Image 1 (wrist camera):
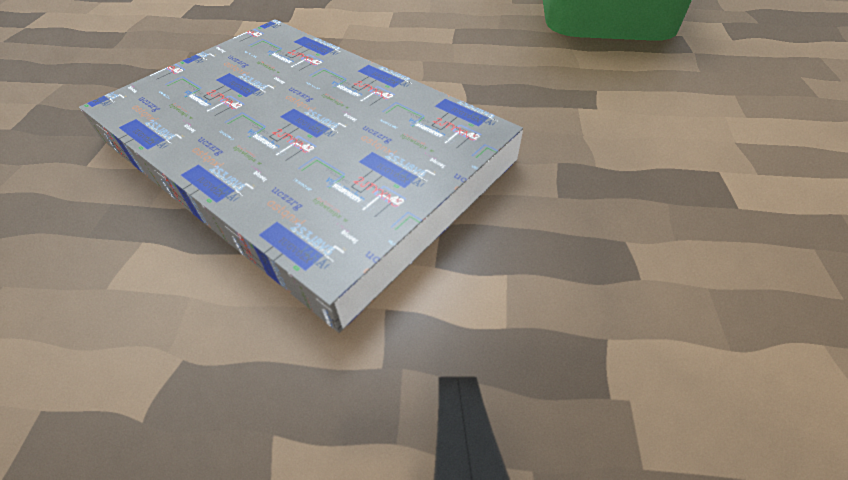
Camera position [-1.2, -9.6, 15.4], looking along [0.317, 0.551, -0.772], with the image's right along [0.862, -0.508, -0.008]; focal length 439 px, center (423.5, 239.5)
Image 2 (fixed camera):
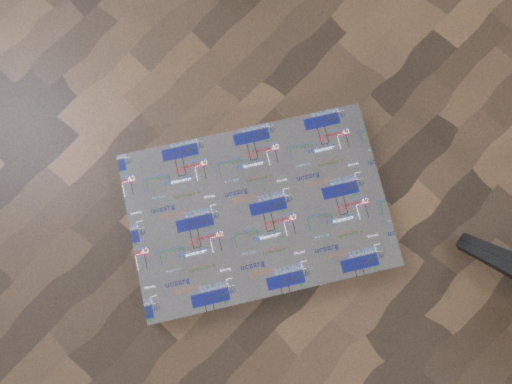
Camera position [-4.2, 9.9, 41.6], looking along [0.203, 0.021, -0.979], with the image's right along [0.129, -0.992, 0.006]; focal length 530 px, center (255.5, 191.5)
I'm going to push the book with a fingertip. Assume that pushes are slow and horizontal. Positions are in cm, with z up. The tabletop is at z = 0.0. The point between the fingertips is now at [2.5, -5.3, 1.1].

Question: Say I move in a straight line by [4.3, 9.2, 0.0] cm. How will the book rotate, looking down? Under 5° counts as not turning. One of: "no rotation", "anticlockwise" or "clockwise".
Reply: anticlockwise

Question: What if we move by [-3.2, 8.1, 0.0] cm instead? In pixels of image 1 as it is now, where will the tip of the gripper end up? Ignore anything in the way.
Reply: [282, 256]

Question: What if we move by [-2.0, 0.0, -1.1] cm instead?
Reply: [406, 425]

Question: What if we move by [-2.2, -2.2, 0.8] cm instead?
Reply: [433, 478]

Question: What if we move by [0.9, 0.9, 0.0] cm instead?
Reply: [465, 349]
